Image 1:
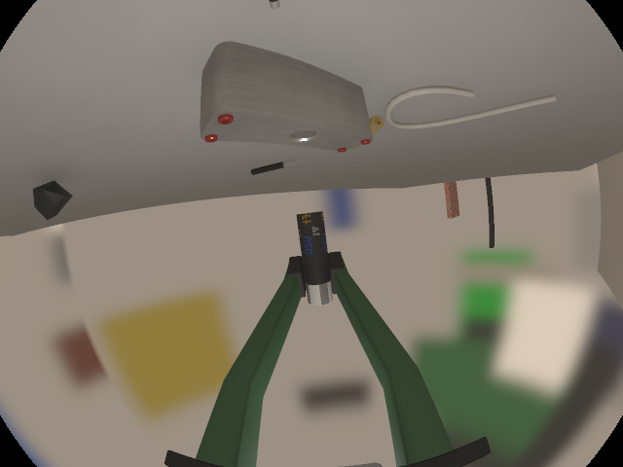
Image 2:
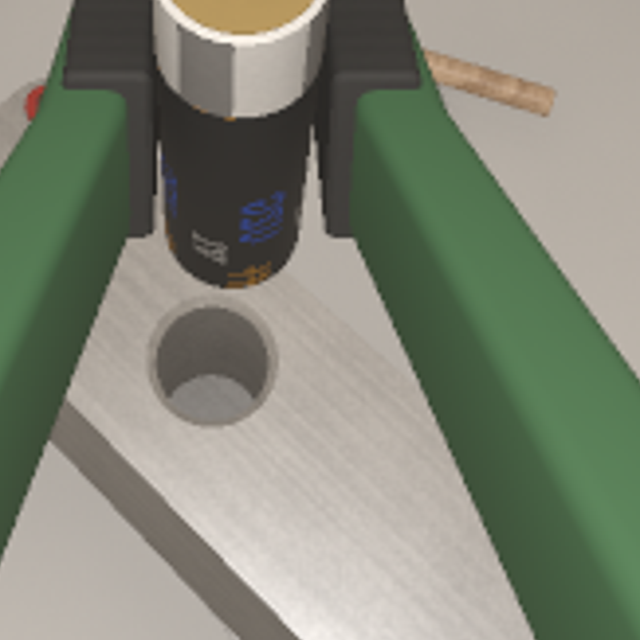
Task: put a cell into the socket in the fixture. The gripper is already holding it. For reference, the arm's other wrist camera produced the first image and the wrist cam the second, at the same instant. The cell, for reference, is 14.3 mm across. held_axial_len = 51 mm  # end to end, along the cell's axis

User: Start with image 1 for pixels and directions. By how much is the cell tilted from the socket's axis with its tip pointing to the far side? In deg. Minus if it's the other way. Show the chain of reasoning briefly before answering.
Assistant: If it were straight, the cell would be seen about 90° from end-on
It's seen about 90° from end-on
Its rear end leans 90 - 90 = 0°
=> 0

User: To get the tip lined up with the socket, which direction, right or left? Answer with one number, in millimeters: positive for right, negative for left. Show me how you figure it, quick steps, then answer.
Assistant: Tip at (309, 212), socket at (303, 136)
Gap along the axis ≈ 42.3 mm
Pushed straight in, it lands at (300, 136)
Its miss has a component of 3.5 px left
Scale that way ≈ 1.83 px/mm
Offset = 3.5 / 1.83 = 1.9 mm
=> +1.9
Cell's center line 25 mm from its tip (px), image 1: (315, 258)
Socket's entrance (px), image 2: (212, 359)
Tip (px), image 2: (232, 224)
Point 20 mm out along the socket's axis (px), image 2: (212, 302)
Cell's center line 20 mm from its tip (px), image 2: (235, 138)
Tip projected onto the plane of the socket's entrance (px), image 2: (226, 357)

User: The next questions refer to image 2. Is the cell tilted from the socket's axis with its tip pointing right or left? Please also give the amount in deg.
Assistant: 0 deg
